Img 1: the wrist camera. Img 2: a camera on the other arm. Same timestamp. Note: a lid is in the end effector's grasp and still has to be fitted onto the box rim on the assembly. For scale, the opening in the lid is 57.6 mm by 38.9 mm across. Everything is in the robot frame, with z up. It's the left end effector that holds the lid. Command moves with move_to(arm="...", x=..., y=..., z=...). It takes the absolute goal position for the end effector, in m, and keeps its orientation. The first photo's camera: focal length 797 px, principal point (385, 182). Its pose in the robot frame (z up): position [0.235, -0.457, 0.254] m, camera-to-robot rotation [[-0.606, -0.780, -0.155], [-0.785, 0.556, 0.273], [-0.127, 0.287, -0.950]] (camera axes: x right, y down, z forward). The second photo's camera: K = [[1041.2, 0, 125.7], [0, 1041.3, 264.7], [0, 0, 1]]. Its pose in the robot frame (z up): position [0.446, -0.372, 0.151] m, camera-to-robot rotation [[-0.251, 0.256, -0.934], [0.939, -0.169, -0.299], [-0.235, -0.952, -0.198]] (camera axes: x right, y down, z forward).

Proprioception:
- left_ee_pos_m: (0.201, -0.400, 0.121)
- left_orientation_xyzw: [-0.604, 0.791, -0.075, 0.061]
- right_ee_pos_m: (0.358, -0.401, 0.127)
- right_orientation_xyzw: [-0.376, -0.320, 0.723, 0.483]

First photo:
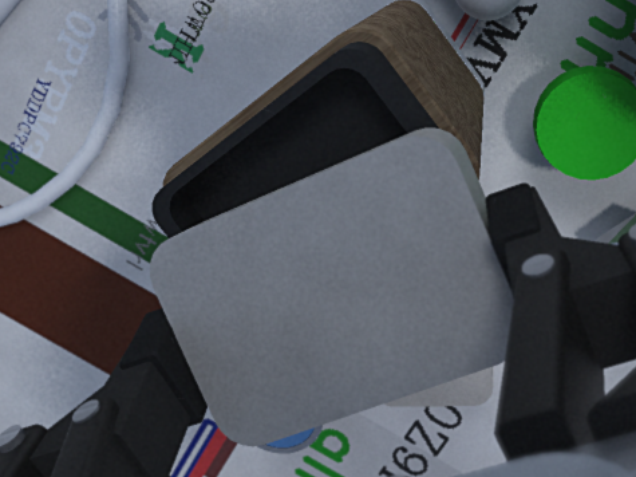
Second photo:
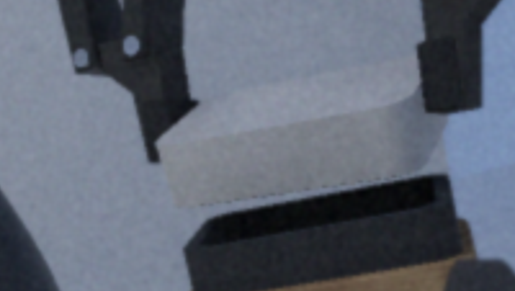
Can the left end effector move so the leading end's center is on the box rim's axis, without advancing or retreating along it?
move_to(arm="left", x=0.217, y=-0.399, z=0.121)
